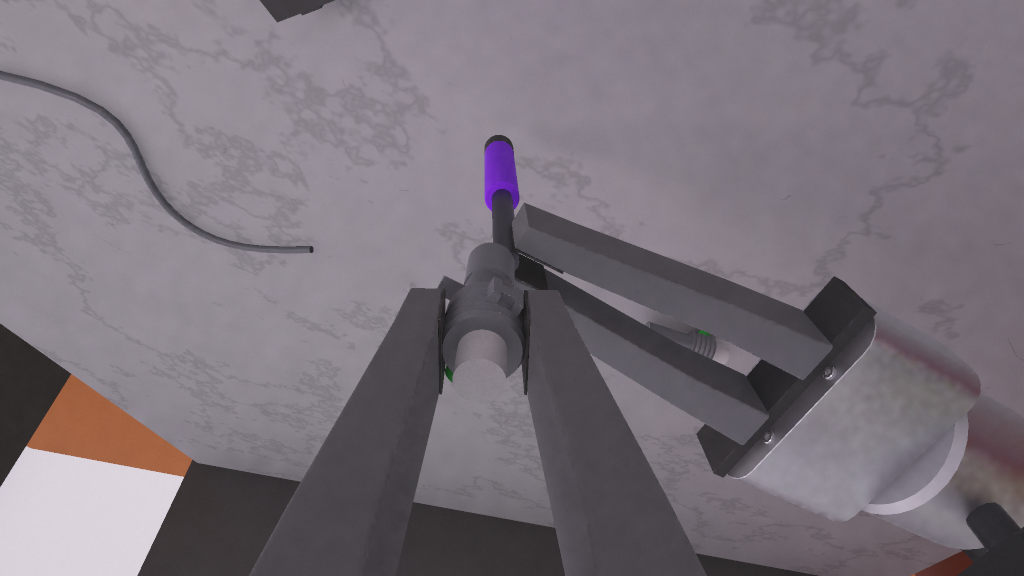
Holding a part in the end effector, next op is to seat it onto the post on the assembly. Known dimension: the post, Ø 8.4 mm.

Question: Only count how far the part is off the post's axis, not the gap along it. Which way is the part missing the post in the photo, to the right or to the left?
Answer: It's missing it to the left.
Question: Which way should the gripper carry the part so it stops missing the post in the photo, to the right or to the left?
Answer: It should carry it to the right.
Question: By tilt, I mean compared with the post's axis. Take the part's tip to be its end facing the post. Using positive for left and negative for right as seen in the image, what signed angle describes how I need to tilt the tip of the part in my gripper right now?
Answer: 3°
